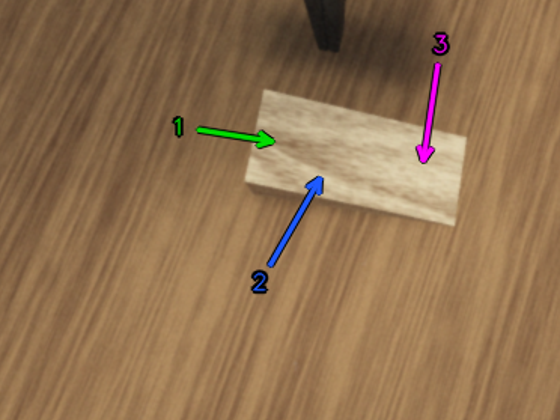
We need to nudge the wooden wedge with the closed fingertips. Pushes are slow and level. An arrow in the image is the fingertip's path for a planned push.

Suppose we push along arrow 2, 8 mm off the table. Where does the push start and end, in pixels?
From [270, 264] to [319, 179]

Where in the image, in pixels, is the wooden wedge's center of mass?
[333, 157]

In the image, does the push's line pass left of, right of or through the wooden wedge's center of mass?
Through it

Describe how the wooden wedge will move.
It slides along with almost no turn.
